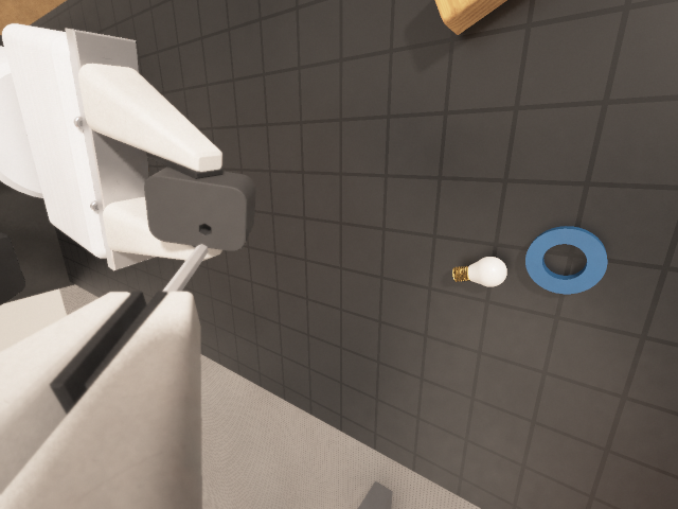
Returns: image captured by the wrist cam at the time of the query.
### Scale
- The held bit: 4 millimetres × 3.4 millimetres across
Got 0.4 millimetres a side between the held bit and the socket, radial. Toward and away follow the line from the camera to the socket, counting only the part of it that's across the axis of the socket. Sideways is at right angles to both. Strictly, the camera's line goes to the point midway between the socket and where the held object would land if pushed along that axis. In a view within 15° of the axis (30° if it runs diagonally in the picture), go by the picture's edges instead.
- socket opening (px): (205, 229)
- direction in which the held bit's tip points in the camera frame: [0.00, -0.49, 0.87]
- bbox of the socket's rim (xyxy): [198, 223, 211, 235]
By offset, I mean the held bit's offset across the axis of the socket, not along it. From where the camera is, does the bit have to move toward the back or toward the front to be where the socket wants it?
front
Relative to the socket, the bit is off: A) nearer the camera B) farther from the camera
B
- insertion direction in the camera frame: [0.00, -0.49, 0.87]
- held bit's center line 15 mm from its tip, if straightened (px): (185, 272)
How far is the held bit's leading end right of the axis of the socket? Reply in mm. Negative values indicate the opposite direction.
+3.1
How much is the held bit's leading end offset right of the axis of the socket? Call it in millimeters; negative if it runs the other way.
+3.1
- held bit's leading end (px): (202, 248)
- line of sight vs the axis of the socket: 31°
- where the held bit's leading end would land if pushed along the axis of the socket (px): (211, 237)
